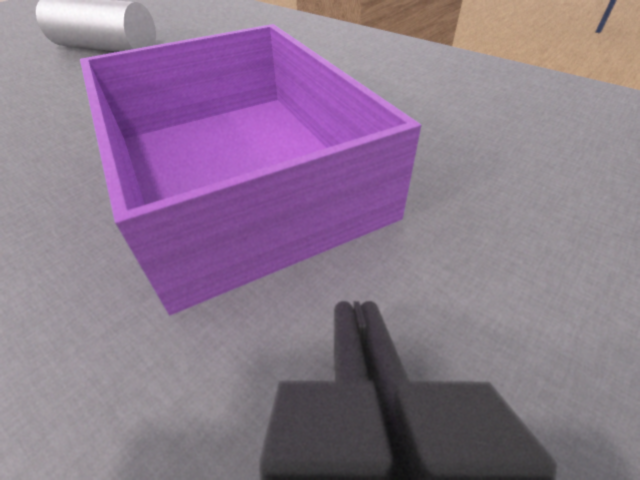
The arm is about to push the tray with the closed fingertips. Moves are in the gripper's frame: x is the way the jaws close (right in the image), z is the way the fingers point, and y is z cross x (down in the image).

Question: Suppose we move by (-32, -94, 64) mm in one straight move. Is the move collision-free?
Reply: No

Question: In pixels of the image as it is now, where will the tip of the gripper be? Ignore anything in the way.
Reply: (281, 99)
